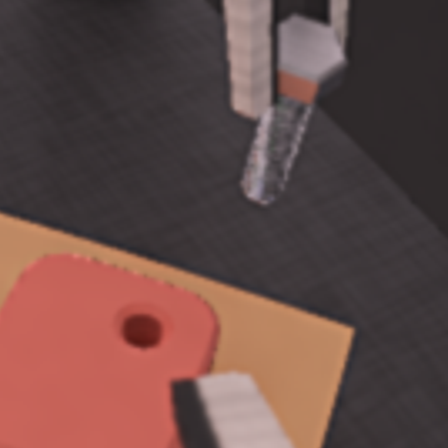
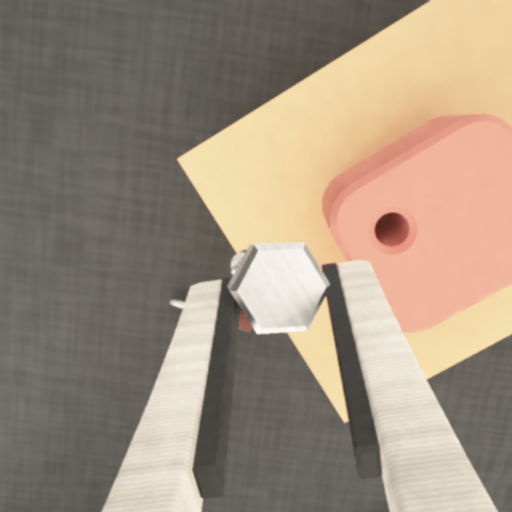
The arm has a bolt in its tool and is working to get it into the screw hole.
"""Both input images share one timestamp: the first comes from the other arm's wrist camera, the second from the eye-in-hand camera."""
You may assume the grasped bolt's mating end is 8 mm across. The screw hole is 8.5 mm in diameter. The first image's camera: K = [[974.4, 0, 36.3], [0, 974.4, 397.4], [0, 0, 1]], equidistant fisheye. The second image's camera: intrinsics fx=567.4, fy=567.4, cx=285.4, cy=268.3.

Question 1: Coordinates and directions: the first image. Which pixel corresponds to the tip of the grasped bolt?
(261,186)

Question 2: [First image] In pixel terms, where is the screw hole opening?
(142,325)

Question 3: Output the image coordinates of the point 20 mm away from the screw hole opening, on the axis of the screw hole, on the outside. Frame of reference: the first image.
(152,258)

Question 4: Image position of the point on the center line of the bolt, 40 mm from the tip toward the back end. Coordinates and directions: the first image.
(301,62)

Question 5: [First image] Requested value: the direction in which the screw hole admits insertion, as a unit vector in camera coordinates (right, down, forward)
[0.01, 0.53, 0.85]

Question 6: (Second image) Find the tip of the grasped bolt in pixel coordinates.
(248,266)

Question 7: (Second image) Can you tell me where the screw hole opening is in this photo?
(393,230)

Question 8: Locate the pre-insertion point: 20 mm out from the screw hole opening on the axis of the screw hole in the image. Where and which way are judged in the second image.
(411,248)

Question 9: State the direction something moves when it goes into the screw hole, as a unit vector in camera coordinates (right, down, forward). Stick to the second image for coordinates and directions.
[-0.01, -0.25, 0.97]

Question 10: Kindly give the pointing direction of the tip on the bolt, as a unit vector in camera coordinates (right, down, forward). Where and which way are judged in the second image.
[-0.17, -0.07, 0.98]

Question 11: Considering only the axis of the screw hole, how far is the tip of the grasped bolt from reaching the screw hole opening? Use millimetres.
14 mm

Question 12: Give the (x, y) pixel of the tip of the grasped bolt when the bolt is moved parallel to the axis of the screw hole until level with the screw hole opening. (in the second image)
(252,252)

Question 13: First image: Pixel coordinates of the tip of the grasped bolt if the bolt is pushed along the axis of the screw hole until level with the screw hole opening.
(250,233)

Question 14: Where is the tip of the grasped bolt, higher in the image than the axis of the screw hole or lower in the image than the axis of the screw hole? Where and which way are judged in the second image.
Lower

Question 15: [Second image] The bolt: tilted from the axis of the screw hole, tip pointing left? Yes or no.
Yes

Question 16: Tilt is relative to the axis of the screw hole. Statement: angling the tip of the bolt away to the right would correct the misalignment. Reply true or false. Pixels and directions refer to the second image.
true

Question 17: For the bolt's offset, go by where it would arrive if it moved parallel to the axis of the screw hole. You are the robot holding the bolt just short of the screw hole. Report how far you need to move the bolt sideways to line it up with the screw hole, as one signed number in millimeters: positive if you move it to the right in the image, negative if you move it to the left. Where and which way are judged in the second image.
+34 mm

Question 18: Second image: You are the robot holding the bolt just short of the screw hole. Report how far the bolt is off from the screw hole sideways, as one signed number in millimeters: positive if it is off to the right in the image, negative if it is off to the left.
-34 mm

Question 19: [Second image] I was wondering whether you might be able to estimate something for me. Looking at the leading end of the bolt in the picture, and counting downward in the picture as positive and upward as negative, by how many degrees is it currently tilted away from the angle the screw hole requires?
+10°

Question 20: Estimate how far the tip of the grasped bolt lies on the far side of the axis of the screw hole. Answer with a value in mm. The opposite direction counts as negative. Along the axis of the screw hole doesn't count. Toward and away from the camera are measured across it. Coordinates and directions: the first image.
29

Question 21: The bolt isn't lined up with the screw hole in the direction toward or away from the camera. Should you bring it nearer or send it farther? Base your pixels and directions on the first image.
Nearer
